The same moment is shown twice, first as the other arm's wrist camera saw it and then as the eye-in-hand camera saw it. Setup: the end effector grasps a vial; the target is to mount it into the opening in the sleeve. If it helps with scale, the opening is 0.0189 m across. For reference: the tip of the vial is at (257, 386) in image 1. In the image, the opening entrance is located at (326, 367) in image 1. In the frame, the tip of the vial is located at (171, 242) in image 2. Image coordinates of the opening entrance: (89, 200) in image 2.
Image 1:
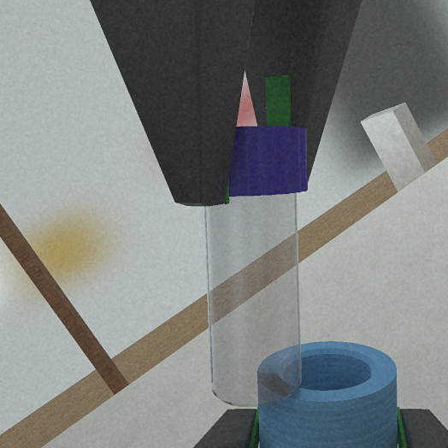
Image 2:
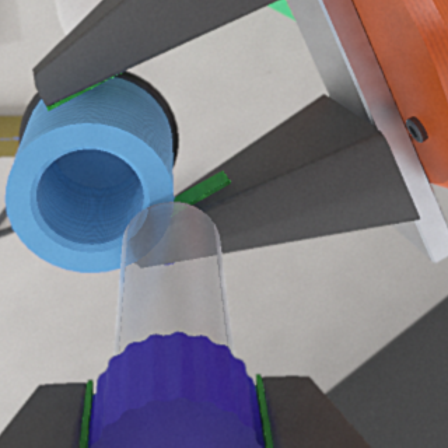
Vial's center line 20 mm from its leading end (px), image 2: (172, 314)
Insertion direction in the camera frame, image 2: [-0.03, -0.30, 0.95]
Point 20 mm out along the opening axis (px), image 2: (78, 267)
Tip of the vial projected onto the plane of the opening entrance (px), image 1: (257, 389)
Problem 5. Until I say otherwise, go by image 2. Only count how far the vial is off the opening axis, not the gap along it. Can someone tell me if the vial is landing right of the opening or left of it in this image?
It's landing right of it.
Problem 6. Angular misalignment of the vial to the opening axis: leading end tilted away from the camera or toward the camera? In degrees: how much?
0°
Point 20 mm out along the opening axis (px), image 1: (324, 274)
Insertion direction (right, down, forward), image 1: [0.02, 1.00, 0.07]
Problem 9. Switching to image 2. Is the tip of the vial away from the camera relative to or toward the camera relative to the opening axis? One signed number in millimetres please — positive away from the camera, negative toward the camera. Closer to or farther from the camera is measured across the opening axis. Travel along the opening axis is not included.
7.1
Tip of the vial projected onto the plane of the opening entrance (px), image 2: (171, 240)
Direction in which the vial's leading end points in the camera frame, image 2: [-0.03, -0.30, 0.95]
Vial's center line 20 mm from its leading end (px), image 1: (253, 285)
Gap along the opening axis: 0.5 mm
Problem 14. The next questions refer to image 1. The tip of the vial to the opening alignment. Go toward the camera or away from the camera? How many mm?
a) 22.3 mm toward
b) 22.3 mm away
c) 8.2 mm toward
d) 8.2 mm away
d
